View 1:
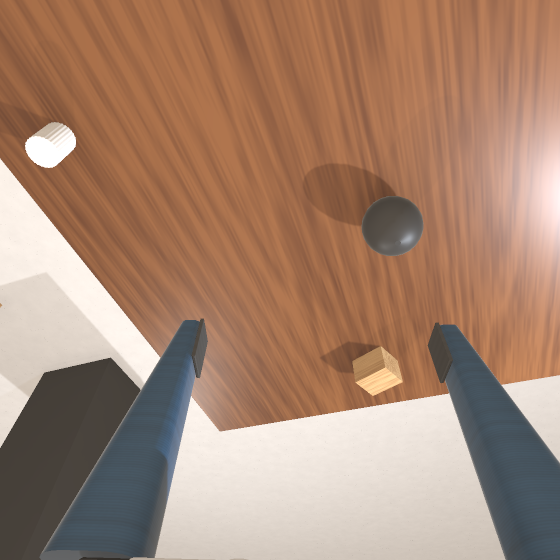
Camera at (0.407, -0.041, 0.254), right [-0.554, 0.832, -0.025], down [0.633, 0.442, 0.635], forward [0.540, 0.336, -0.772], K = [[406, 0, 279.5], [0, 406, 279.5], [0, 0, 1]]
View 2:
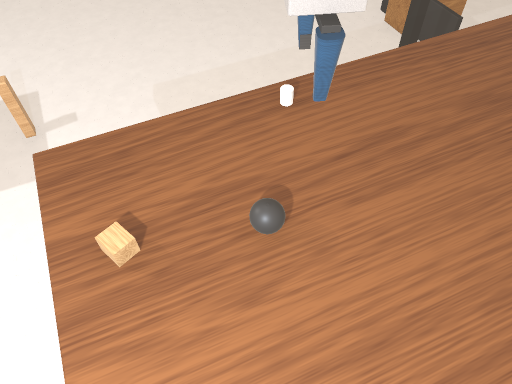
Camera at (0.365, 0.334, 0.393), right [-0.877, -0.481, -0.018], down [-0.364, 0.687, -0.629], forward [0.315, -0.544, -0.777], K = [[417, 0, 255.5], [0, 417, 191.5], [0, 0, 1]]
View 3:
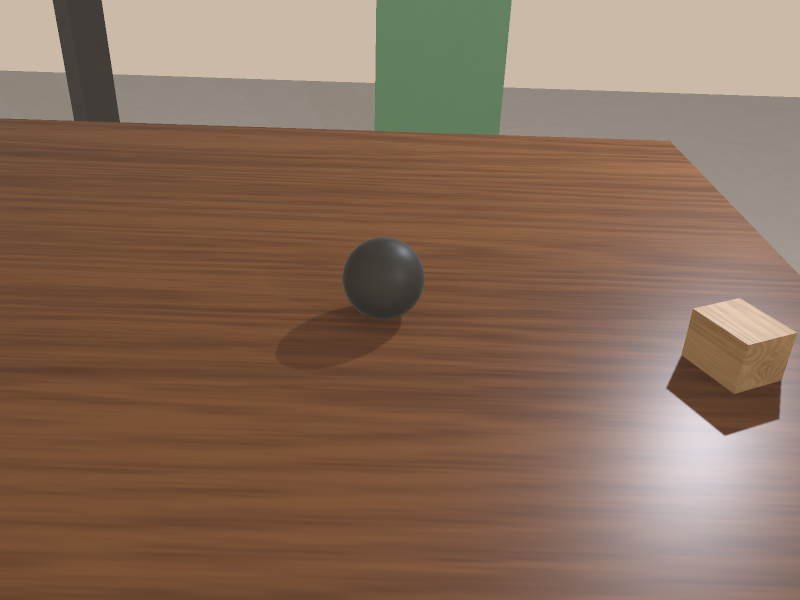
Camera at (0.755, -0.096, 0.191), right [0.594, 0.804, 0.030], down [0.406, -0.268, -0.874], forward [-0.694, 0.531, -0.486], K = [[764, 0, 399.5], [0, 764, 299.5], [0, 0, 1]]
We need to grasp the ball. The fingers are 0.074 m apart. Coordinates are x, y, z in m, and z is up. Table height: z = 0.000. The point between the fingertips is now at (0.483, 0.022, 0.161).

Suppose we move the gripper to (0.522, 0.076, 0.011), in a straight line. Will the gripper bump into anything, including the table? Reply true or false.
true

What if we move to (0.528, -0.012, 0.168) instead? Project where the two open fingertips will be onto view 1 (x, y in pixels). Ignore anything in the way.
(55, 378) and (266, 382)

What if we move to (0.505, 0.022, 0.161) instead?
(177, 365) and (383, 369)

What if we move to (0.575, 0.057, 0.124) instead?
(196, 400) and (330, 403)
